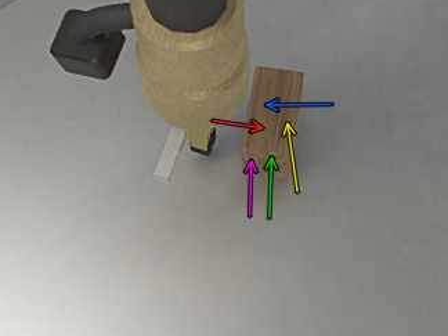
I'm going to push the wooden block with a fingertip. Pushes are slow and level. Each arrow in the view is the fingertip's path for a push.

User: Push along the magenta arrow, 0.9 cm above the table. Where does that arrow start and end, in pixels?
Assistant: From (249, 216) to (251, 160)

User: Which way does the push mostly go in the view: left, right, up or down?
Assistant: up

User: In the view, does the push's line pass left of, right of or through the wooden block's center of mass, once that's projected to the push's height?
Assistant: Left of it

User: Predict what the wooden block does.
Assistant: It slides, and turns clockwise by about 10° (seen from above).
